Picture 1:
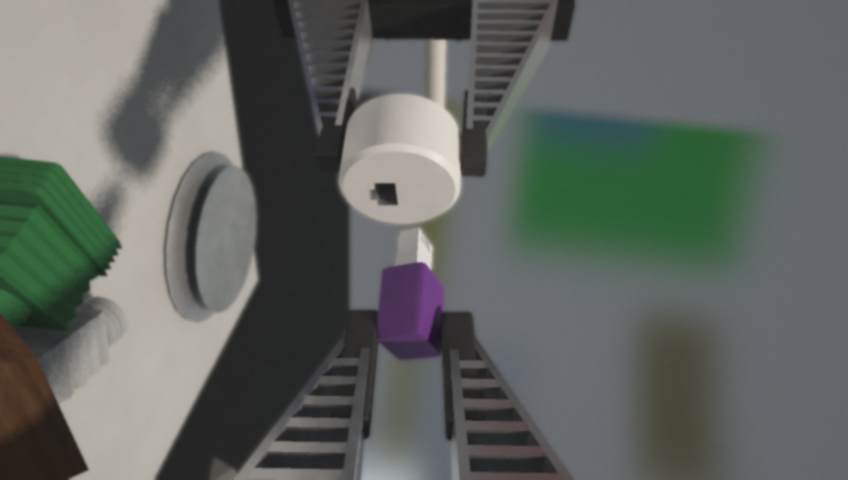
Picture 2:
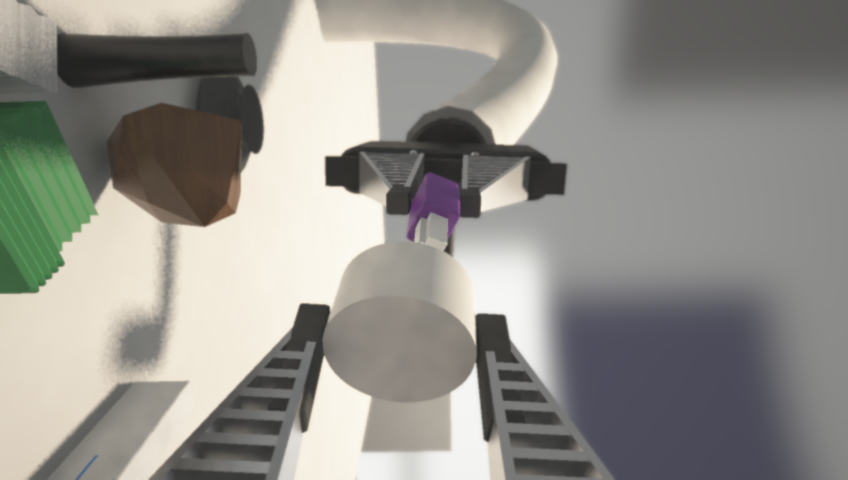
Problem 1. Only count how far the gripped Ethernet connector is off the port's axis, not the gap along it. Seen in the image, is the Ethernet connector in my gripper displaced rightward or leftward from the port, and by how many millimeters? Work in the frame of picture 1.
Rightward, 11 mm

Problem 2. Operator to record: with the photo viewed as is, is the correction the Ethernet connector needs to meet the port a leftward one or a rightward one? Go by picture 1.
Leftward

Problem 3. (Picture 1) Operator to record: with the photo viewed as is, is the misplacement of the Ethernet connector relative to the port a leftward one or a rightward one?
Rightward

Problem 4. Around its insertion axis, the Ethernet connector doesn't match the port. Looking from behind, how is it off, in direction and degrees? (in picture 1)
Counter-clockwise by 20°
